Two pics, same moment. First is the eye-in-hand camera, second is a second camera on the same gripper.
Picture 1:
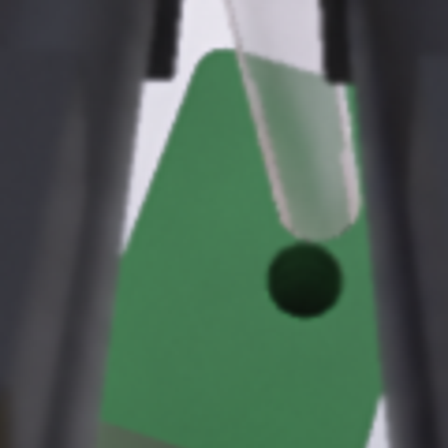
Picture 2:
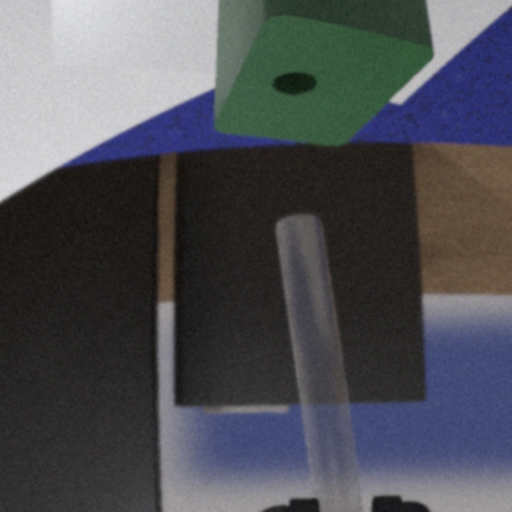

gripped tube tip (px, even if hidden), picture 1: [318, 204]
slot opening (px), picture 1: [304, 280]
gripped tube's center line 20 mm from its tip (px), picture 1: [304, 132]
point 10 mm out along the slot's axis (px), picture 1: [307, 253]
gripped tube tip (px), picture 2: [298, 221]
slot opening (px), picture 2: [295, 84]
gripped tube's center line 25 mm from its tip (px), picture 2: [315, 338]
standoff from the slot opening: 3.60 cm
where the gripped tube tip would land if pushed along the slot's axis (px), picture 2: [294, 75]
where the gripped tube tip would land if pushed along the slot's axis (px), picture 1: [306, 308]

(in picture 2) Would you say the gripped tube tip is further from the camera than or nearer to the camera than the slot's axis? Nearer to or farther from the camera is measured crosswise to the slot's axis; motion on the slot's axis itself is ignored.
nearer

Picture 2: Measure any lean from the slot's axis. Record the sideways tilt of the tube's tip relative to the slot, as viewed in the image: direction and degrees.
Left, 7°

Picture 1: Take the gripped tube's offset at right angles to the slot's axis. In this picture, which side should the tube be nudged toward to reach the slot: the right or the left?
It should be nudged toward the left.

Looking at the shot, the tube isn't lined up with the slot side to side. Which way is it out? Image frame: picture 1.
Right

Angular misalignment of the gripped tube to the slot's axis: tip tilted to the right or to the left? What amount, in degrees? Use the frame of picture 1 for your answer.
7° right

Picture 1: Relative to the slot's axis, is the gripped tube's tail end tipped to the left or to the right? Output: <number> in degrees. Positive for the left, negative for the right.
7
